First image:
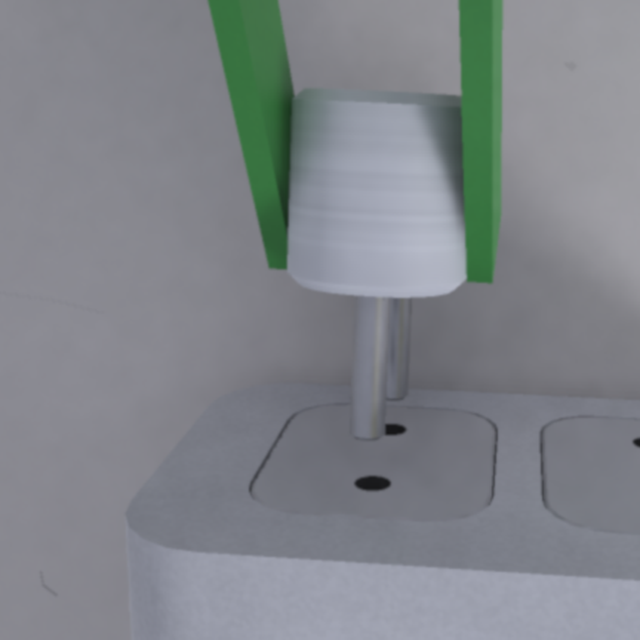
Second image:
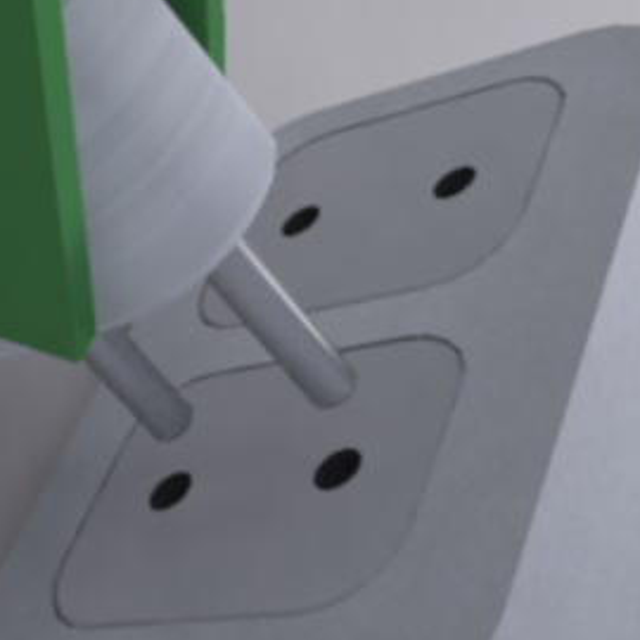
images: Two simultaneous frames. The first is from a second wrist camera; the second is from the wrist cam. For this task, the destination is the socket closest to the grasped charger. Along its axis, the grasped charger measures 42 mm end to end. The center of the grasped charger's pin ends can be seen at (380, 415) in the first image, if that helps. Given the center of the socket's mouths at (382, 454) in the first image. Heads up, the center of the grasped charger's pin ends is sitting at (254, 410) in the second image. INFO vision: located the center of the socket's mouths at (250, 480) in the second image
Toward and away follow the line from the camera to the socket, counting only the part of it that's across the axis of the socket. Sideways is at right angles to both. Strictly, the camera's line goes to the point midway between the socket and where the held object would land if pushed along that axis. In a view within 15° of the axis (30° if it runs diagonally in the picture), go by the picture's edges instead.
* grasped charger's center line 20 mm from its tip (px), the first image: (386, 265)
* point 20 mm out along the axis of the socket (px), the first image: (384, 315)
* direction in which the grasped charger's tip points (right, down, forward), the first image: [-0.05, 0.99, 0.16]
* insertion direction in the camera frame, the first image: [-0.02, 0.97, 0.24]
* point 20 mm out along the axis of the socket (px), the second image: (124, 324)
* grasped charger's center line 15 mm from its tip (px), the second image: (146, 288)
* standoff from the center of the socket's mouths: 7.8 mm
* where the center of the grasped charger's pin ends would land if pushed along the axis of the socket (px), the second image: (301, 470)
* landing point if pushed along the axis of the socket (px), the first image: (379, 471)
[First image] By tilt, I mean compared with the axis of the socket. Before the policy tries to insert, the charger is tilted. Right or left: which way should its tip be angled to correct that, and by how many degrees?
Right, 2 degrees
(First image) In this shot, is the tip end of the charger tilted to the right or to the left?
It's tilted to the left.
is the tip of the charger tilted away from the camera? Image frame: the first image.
no
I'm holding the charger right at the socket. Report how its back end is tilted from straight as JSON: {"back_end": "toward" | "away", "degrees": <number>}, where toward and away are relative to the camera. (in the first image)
{"back_end": "away", "degrees": 5}
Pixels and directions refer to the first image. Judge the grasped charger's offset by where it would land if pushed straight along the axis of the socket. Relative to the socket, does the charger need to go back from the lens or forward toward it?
Back from the lens, 5.5 mm.
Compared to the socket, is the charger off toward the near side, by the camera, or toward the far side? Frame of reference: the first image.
Toward the near side, 5.5 mm.
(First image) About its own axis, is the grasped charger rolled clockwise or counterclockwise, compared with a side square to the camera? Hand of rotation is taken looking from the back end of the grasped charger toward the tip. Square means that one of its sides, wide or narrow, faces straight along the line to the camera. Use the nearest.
clockwise
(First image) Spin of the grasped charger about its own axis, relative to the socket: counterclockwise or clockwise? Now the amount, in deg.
3 degrees clockwise
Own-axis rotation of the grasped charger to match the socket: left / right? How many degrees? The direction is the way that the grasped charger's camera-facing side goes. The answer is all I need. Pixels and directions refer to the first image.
3 degrees right
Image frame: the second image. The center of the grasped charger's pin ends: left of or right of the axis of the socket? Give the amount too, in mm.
4.0 mm right
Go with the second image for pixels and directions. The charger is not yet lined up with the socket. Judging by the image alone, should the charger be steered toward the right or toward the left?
Toward the left
